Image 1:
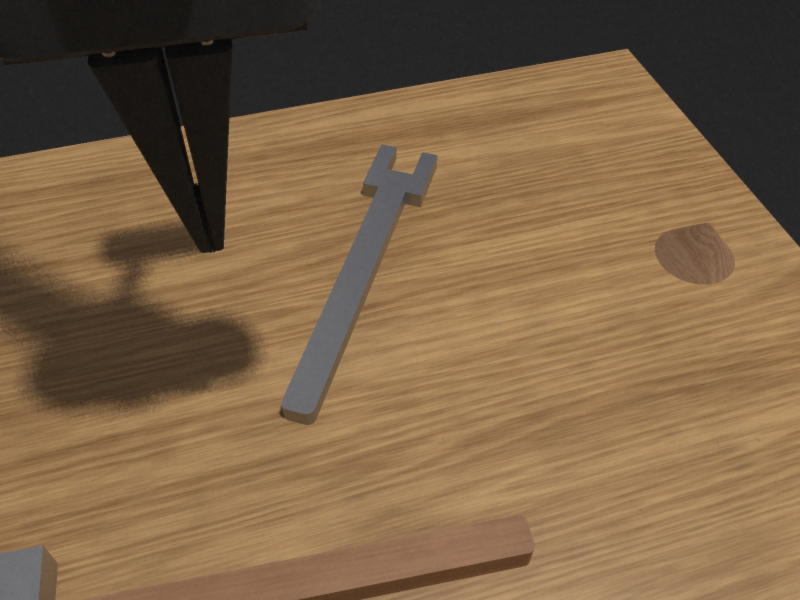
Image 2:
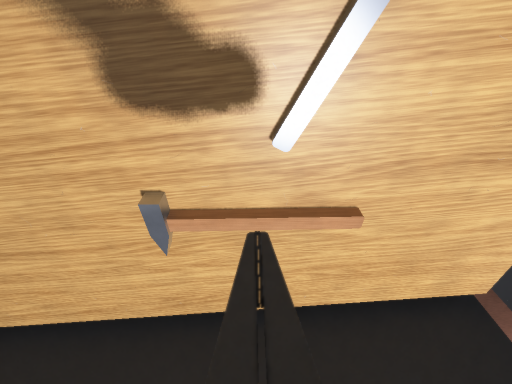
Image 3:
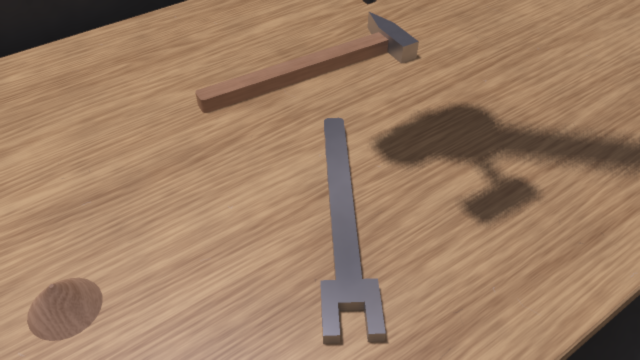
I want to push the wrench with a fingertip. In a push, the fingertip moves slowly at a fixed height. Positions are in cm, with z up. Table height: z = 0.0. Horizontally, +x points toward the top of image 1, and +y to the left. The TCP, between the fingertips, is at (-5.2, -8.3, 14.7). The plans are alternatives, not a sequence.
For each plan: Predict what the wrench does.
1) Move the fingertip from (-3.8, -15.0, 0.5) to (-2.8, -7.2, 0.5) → It slides, and turns clockwise by about 20° (seen from above).
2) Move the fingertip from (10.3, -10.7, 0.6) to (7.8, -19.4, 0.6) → It slides, and turns clockwise by about 25° (seen from above).
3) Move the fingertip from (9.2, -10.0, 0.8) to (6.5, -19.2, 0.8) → It slides, and turns clockwise by about 20° (seen from above).
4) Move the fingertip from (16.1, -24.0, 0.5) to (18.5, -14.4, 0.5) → It slides, and turns counterclockwise by about 25° (seen from above).
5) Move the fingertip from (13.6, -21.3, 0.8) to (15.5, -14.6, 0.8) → It slides, and turns counterclockwise by about 20° (seen from above).
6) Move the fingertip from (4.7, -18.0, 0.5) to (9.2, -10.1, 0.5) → It slides, and turns clockwise by about 30° (seen from above).
